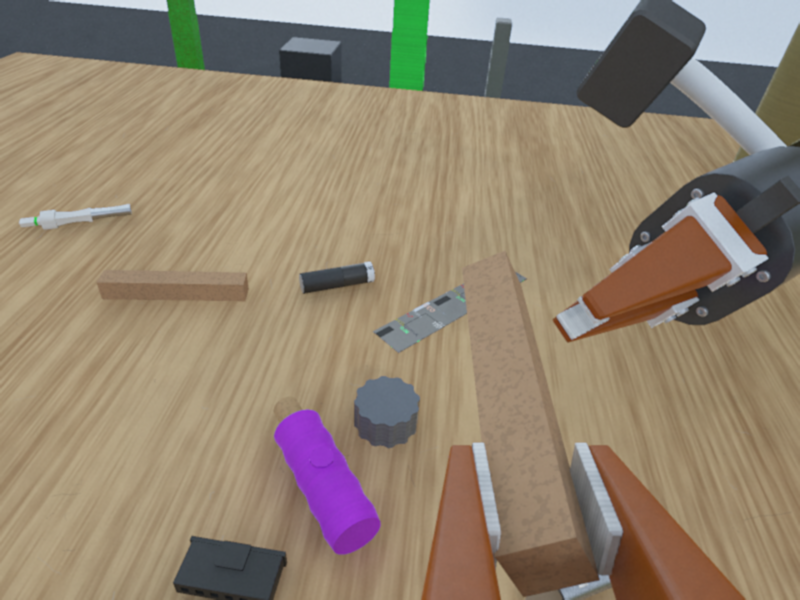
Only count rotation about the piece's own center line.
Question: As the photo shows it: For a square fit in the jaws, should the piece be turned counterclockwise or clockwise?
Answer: Clockwise
